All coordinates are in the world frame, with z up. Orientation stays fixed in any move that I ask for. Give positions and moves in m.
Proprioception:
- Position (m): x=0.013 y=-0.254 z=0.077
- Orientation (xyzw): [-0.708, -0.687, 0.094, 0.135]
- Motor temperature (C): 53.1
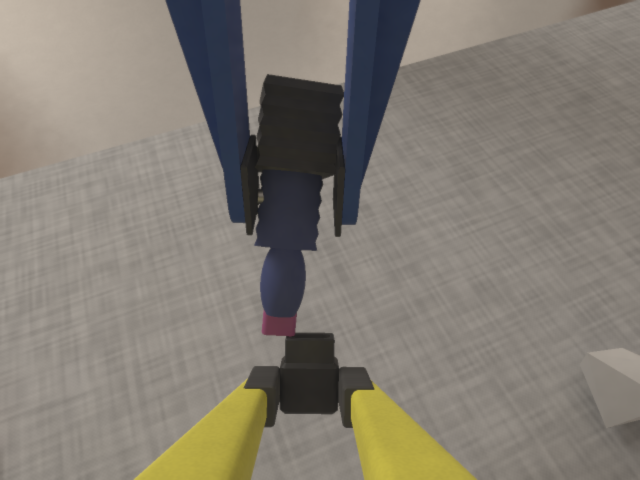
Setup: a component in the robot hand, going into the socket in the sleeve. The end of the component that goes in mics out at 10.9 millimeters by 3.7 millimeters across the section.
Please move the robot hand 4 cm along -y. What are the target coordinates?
x=0.013 y=-0.294 z=0.077
